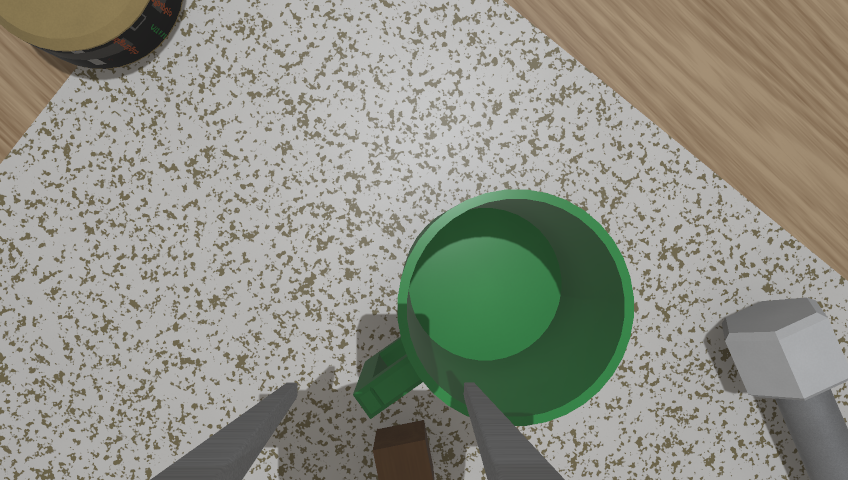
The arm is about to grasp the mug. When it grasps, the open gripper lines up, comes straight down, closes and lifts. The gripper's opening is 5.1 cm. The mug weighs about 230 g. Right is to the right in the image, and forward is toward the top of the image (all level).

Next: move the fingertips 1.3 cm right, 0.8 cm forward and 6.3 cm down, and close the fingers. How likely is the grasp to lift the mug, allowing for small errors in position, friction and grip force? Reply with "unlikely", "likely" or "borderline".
likely

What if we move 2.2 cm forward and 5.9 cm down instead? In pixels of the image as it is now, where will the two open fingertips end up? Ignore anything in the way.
(329, 293) and (450, 293)

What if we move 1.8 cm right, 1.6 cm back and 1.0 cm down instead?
(359, 429) and (515, 429)
